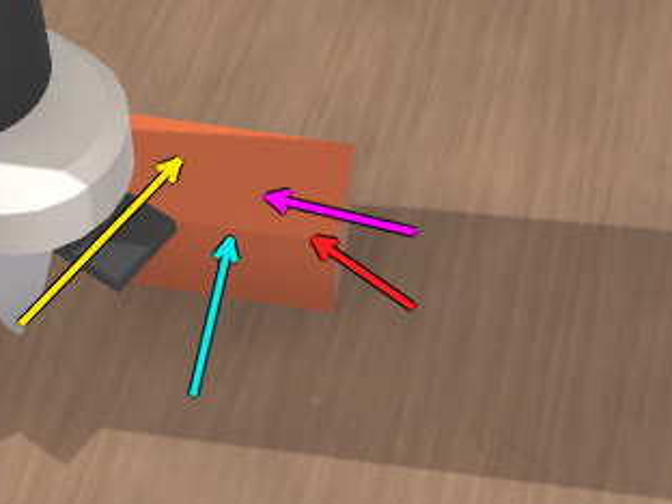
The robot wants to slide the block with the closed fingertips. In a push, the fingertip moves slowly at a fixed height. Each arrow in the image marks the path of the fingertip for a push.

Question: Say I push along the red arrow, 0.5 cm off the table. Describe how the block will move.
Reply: It slides, and turns counterclockwise by about 10° (seen from above).
